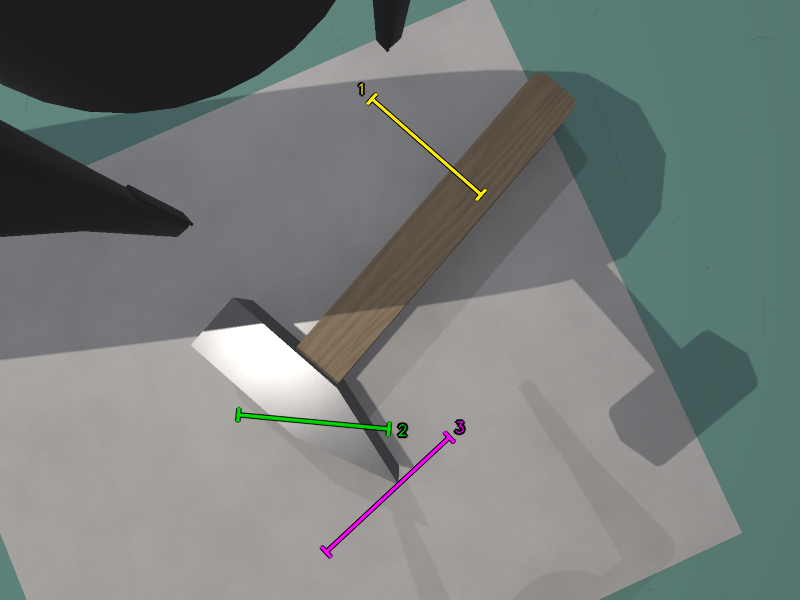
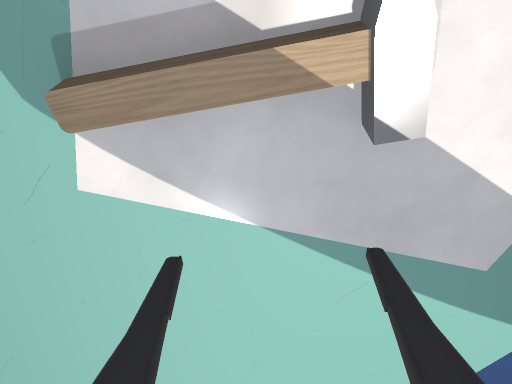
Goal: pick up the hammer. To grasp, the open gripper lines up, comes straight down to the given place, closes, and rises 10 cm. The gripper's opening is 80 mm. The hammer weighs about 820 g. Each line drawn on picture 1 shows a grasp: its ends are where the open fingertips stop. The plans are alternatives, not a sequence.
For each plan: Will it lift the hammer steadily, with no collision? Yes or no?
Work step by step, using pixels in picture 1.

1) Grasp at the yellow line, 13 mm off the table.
Open fingertips: [371, 98] and [481, 194]
Way in: a finger hits the hammer at [481, 192].
Answer: No

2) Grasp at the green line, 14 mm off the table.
Open fingertips: [238, 414] and [388, 429]
Way in: clear.
The fingers overlap it by 18 mm from their tips.
Width at the pads: 44 mm
Once gripped, the pads press on it about 25° from head-on.
Weight: about 820 g
Center of mass: [307, 367], 32 mm horizontally from the middle of where it's gripped
That's more twist than the pads can resist.
Answer: No
